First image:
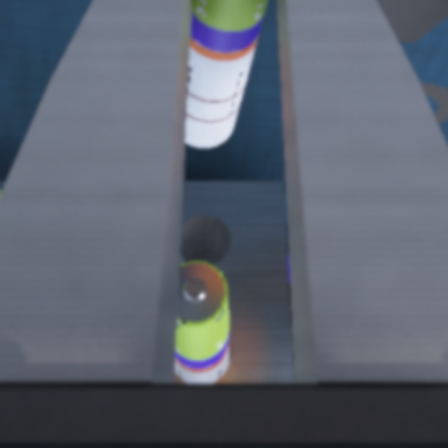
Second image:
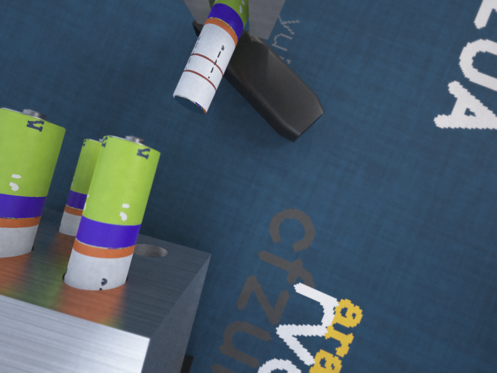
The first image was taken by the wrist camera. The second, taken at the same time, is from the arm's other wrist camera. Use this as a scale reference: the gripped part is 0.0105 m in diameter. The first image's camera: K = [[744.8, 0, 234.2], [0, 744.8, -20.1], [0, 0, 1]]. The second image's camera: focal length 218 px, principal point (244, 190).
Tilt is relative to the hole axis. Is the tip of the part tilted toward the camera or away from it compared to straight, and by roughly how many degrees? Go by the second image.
Away from the camera, 3.3°
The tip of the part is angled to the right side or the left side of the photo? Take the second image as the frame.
It is angled to the left side.
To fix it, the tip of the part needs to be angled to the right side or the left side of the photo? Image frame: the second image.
It needs to be angled to the right side.
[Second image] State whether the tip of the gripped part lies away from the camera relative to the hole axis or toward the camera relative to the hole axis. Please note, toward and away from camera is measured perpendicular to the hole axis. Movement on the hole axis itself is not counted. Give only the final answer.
Toward
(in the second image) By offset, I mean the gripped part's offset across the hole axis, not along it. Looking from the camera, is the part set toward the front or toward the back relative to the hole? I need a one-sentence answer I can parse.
It is set toward the front.
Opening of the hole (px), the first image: (204, 240)
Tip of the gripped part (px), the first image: (201, 120)
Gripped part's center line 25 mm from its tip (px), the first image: (223, 18)
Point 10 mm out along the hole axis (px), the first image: (202, 216)
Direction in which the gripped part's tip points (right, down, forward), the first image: [-0.15, 0.70, 0.70]
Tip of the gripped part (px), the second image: (189, 105)
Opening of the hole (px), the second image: (149, 250)
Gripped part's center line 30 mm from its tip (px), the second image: (229, 15)
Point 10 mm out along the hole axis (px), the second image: (157, 218)
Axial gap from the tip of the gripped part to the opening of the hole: 45.2 mm
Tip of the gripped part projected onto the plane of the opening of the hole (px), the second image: (149, 252)
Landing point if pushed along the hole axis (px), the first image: (208, 246)
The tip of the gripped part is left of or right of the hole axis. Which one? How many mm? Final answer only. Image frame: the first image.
Right, 0.8 mm
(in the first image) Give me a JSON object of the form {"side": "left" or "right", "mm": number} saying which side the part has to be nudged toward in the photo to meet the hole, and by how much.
{"side": "left", "mm": 0.8}
